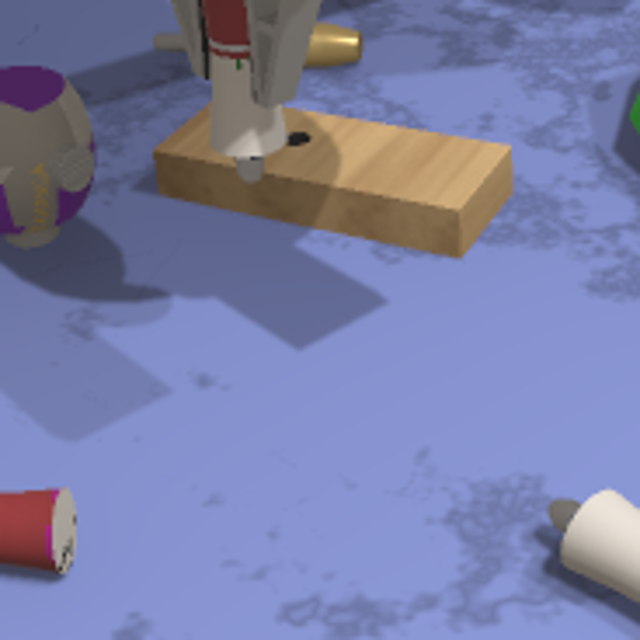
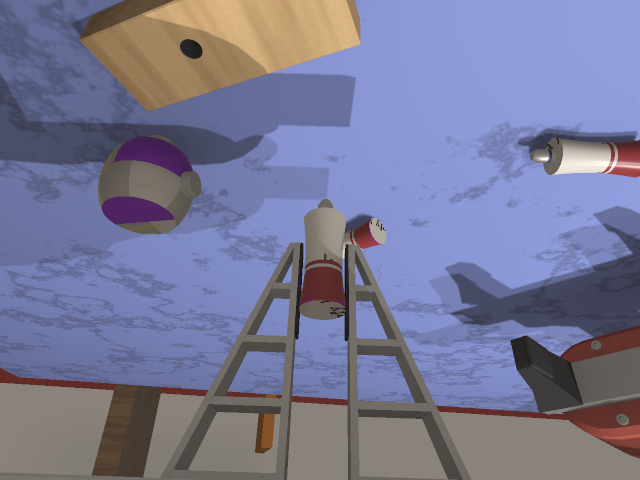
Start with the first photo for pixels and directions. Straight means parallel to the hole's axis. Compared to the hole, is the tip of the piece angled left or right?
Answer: Left.
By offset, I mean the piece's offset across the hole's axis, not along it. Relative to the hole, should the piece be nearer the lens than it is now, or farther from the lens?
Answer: Farther
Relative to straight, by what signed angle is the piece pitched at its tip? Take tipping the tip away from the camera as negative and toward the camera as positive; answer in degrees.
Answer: +2°
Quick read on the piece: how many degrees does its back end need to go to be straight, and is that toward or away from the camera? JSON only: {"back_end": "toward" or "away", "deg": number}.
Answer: {"back_end": "toward", "deg": 2}
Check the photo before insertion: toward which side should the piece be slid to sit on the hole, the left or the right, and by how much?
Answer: The right, 8 mm
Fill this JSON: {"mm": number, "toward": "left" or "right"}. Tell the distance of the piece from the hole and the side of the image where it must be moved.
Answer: {"mm": 8, "toward": "right"}
